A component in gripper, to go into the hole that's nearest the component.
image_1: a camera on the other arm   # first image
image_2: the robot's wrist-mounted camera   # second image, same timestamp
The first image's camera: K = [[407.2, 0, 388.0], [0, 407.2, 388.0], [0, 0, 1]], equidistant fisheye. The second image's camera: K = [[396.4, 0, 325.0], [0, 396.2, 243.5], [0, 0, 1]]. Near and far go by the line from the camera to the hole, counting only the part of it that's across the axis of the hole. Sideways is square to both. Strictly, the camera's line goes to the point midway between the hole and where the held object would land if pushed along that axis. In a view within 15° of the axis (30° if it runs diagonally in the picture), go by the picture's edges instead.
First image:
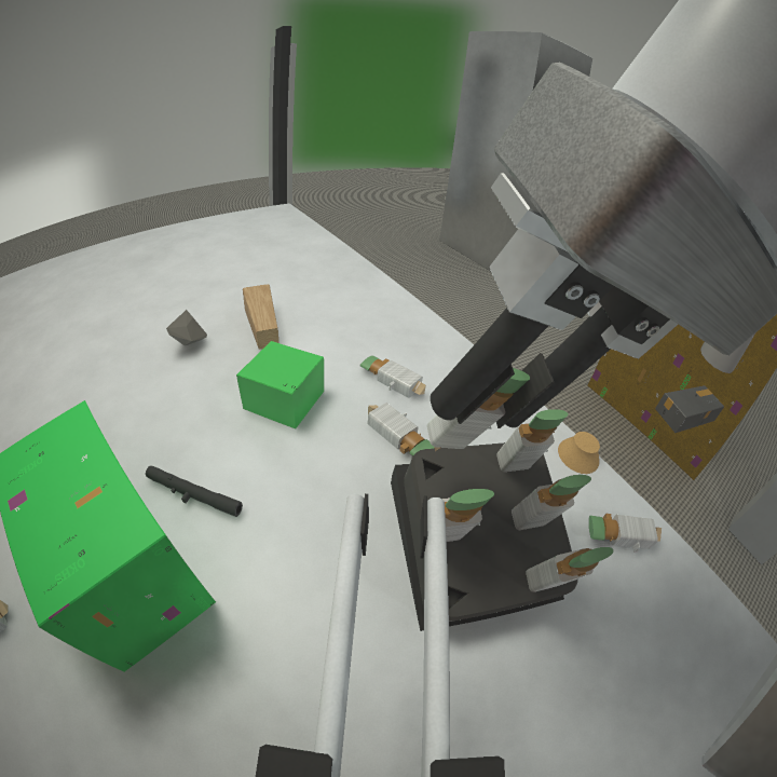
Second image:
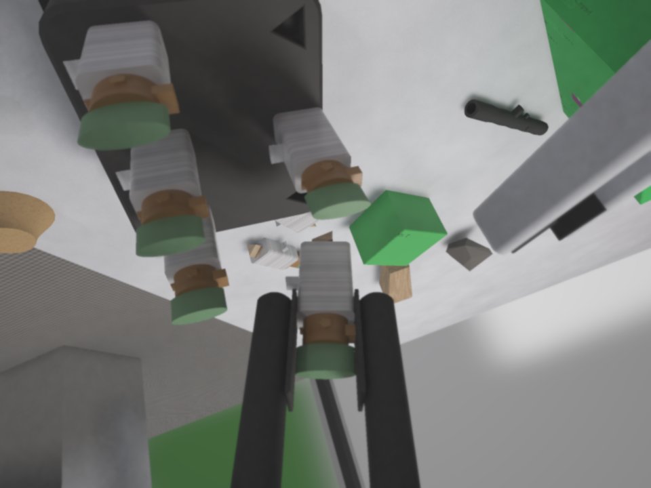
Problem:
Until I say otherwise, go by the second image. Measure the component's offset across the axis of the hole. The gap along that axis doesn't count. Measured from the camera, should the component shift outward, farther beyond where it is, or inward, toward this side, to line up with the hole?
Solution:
Inward

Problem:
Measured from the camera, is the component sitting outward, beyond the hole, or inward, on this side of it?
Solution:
Outward

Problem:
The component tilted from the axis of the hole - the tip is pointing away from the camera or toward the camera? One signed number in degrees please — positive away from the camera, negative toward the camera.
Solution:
5

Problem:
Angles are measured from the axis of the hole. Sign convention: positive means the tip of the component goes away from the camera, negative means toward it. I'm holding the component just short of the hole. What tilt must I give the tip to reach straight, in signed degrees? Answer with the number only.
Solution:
-5

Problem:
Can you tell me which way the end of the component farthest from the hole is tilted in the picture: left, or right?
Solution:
Left

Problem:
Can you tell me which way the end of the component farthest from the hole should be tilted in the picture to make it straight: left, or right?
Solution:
Right

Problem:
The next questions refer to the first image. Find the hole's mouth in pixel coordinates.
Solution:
[430, 468]

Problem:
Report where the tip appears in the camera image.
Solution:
[438, 443]

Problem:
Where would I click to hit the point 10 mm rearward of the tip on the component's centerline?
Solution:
[448, 433]

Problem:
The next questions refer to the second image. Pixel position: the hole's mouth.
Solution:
[302, 195]

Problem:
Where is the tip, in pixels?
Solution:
[325, 238]

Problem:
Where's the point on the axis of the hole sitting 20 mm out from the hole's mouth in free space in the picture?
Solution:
[314, 224]

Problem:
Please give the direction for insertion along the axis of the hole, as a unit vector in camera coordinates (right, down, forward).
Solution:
[-0.30, -0.70, 0.65]

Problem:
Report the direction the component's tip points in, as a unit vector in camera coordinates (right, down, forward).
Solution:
[0.00, -0.73, 0.69]

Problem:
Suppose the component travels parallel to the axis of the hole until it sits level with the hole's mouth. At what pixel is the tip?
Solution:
[307, 197]

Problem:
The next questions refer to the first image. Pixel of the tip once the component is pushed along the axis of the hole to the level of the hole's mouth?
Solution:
[426, 466]
